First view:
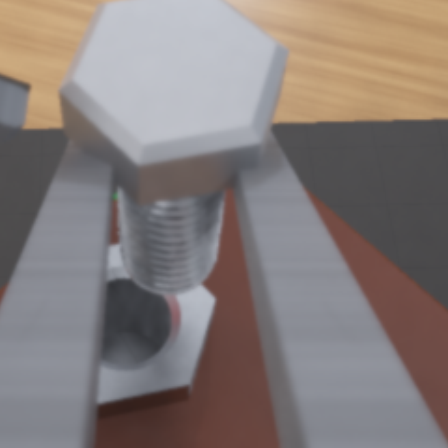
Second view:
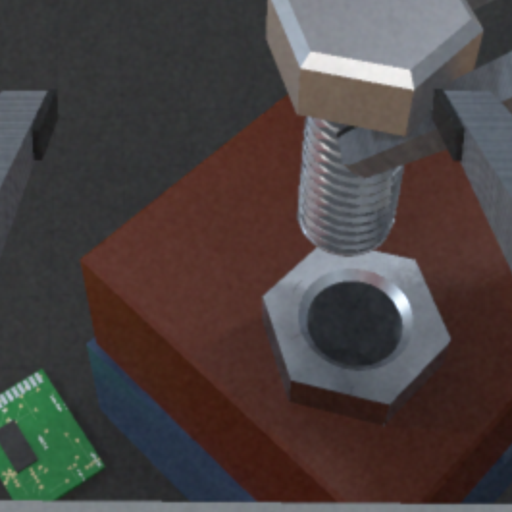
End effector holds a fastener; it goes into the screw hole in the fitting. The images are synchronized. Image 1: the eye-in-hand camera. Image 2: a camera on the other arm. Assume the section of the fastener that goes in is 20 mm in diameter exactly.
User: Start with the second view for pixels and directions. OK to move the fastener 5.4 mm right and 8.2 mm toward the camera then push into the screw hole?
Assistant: Yes. It's already straight, so go ahead.
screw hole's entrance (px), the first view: (125, 316)
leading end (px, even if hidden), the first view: (168, 252)
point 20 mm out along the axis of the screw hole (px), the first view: (123, 277)
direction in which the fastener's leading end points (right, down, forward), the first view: [0.02, 0.56, 0.83]
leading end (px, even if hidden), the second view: (344, 218)
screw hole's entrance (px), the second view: (355, 317)
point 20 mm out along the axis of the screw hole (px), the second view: (363, 269)
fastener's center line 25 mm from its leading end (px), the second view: (355, 143)
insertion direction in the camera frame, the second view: [0.02, 0.65, 0.76]
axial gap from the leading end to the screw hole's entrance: 25.0 mm
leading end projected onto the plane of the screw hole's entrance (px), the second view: (336, 281)
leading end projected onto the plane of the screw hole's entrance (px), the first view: (166, 303)
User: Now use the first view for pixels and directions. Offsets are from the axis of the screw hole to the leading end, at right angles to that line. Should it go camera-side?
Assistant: Yes.
